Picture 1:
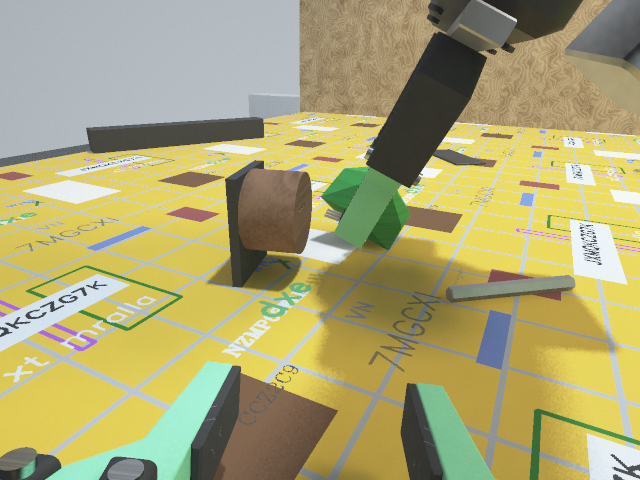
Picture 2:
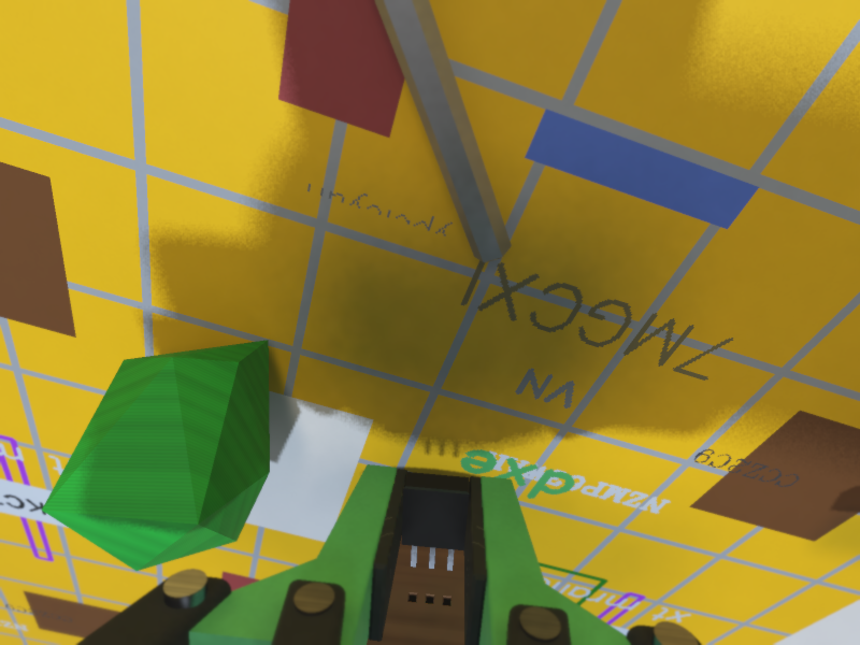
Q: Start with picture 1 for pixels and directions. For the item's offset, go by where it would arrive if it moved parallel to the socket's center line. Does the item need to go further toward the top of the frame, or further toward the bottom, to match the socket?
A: Further toward the top
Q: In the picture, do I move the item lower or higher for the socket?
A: Move it higher in the picture.
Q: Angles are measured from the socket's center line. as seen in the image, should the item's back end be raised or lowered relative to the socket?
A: it should be raised.
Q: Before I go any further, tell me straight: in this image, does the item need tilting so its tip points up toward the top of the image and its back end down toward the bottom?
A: No
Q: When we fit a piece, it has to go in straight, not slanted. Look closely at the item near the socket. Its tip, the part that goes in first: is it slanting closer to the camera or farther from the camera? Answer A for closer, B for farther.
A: A
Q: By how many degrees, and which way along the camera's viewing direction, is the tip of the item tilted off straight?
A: 5° toward the camera
